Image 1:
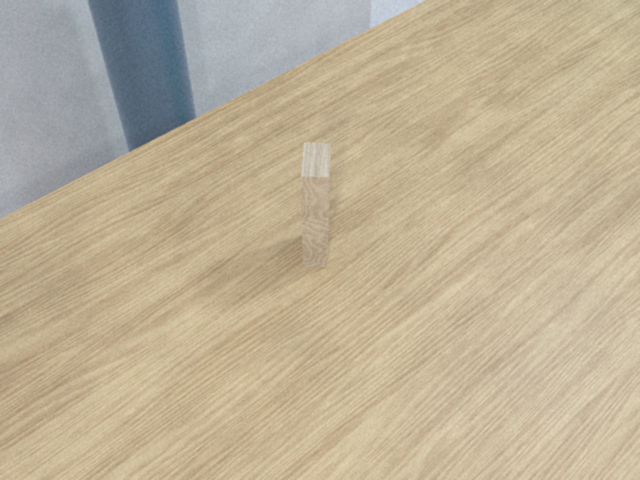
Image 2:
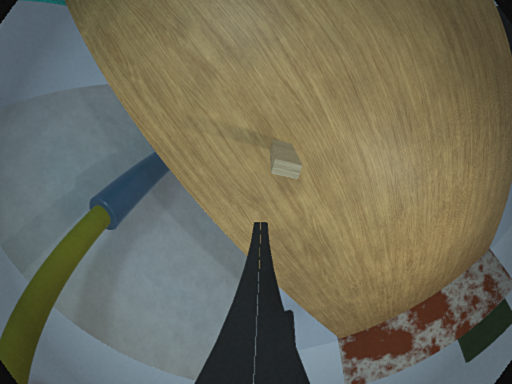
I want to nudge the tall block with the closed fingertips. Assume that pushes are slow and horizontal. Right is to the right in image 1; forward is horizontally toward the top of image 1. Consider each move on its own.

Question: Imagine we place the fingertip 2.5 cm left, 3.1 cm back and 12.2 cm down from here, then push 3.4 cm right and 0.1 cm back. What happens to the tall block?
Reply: It starts to tip over.

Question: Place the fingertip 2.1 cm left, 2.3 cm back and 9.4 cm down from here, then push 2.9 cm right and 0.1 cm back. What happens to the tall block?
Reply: It starts to tip over.
